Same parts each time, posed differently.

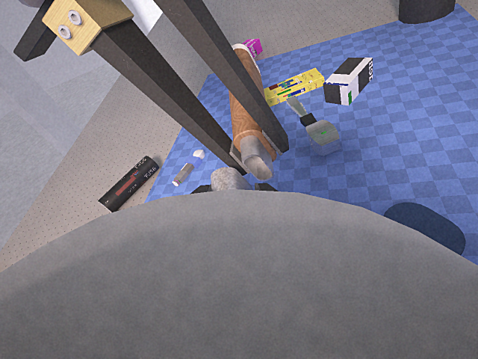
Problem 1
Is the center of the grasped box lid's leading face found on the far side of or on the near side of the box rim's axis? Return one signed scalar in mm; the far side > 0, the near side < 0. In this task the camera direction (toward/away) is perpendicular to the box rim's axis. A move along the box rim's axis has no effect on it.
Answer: 6
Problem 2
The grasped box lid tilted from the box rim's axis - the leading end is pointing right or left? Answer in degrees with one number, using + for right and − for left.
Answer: -3
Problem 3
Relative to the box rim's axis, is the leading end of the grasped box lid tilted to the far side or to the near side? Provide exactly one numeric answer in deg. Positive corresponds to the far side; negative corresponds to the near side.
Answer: 2
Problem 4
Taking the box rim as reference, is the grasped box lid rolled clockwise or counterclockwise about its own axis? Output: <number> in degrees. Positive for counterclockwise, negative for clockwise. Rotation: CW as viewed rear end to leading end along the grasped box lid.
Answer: -1
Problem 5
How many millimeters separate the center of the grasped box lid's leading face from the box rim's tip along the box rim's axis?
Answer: 3 mm

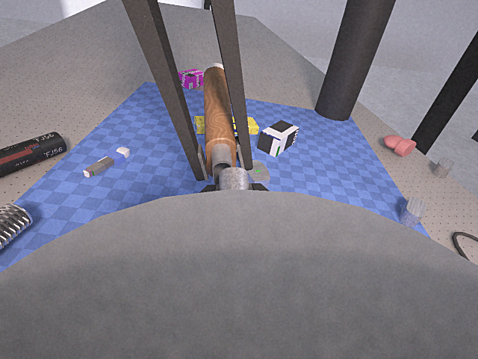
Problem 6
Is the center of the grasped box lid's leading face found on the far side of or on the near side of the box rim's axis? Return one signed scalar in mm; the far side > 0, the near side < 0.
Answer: 2
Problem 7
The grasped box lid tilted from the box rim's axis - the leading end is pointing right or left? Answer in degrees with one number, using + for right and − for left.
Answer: 4
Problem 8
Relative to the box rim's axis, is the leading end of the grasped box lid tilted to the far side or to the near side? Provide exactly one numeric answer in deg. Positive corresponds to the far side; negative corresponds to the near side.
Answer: -8
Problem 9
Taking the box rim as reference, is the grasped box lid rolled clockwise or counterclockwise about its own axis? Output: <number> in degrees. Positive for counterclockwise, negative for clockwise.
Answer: 2
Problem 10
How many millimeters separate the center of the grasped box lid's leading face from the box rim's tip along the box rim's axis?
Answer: 2 mm

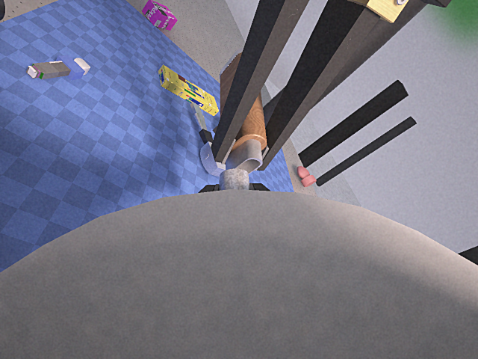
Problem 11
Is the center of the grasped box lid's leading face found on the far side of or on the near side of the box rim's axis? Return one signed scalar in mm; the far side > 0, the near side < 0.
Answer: -2
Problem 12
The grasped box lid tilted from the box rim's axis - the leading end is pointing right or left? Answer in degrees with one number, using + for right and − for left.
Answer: -3
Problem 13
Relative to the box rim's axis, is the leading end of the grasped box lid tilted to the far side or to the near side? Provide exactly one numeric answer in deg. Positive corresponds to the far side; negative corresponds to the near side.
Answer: -3
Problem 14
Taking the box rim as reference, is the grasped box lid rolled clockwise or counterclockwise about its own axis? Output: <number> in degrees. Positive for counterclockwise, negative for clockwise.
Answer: 33
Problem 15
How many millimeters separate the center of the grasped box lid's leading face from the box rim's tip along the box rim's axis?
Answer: 9 mm

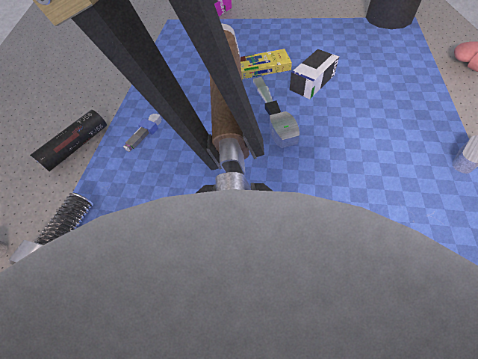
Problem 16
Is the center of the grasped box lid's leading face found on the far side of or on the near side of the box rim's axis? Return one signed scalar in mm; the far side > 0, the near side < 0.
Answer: -1
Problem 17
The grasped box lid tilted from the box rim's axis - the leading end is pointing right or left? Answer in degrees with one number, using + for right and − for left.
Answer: 0
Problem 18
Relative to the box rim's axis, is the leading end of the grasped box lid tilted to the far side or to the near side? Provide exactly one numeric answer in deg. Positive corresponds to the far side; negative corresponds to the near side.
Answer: 0
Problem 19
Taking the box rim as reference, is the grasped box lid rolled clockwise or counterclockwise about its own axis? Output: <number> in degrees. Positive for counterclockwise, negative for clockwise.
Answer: 2
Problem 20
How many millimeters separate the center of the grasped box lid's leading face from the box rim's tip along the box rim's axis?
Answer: 8 mm

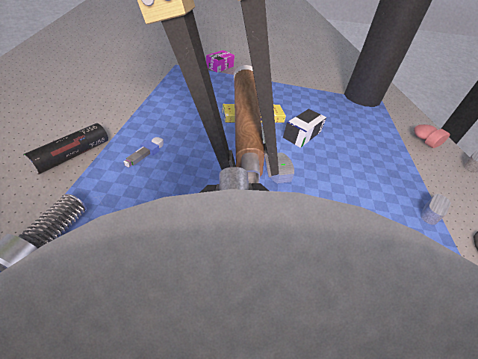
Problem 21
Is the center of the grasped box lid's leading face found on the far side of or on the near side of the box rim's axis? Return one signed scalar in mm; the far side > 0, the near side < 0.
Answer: -13
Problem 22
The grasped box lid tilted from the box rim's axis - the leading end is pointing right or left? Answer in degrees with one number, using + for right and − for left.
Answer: -1
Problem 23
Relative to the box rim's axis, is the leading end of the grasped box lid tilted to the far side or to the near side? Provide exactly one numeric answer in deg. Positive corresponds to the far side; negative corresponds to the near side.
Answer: -2
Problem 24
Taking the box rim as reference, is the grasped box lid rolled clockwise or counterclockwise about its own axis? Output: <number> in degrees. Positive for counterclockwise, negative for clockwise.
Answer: -1
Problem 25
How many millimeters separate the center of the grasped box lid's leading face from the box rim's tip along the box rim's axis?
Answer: 8 mm

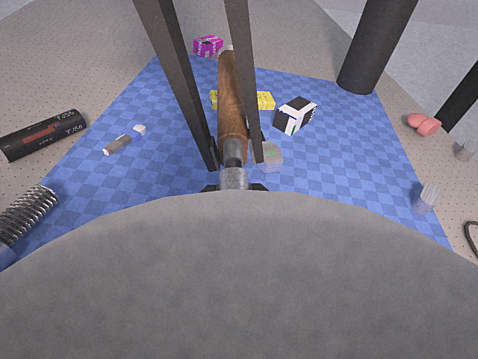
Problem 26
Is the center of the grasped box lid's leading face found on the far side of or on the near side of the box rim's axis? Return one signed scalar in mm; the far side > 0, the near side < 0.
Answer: 0
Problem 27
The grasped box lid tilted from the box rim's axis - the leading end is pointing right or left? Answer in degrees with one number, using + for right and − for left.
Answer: 0
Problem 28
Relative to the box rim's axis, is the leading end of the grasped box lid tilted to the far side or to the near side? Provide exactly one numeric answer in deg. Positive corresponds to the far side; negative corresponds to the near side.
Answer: 0
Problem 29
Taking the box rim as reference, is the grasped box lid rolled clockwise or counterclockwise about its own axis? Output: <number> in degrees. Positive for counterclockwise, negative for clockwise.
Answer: 0
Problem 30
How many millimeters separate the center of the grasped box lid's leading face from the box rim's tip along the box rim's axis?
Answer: 8 mm
